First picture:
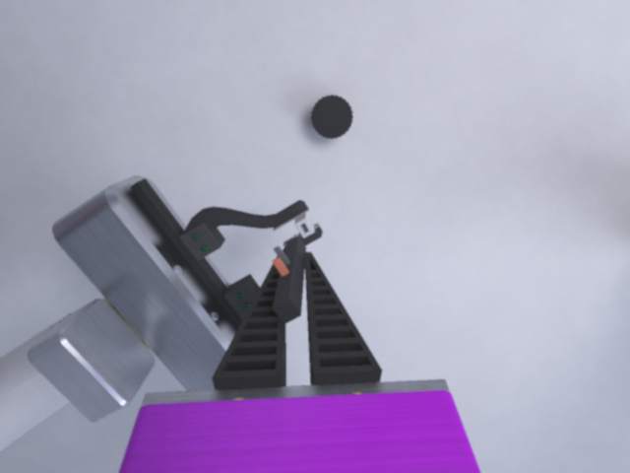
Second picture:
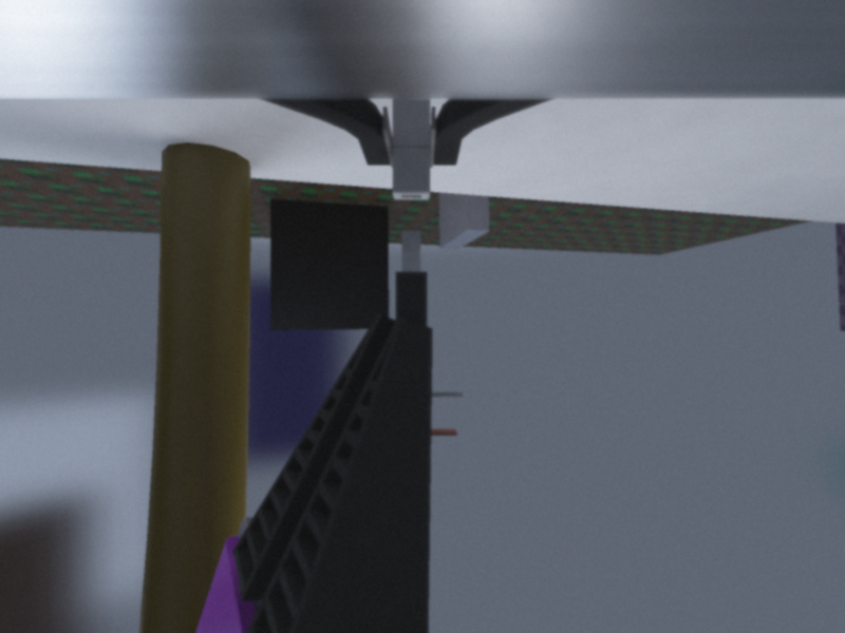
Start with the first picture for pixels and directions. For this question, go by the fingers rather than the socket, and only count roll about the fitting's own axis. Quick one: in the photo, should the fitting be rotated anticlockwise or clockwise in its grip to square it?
It should be rotated clockwise in its grip.
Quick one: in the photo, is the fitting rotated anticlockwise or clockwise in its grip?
It's rotated anticlockwise in its grip.
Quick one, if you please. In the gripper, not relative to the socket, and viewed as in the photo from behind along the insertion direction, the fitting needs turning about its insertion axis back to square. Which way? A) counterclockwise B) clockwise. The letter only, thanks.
B
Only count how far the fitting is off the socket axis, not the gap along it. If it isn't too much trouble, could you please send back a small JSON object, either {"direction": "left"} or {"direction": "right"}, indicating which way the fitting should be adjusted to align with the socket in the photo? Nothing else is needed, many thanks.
{"direction": "right"}
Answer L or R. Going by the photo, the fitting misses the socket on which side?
L
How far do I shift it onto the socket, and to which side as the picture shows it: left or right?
3.6 mm to the right
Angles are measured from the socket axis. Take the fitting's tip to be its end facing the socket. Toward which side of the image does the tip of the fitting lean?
Right
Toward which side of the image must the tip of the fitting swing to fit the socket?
Left
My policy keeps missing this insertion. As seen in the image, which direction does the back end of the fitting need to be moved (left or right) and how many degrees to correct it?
Right, 2 degrees
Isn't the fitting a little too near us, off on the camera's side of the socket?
No
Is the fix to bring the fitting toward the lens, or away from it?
Toward the lens, 2.1 mm.
